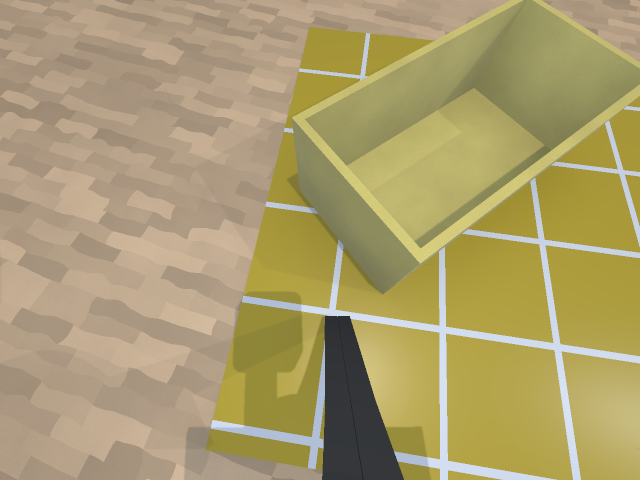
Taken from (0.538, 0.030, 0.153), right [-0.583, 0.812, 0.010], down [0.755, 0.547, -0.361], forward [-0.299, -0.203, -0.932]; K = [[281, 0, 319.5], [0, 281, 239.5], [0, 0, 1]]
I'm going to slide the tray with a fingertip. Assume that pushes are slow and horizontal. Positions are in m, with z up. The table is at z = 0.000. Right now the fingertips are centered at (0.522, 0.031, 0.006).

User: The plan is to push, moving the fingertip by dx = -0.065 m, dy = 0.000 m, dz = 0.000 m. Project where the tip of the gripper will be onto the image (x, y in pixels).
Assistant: (400, 225)

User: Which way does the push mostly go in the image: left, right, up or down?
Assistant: up

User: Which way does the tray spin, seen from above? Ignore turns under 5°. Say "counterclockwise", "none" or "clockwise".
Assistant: none
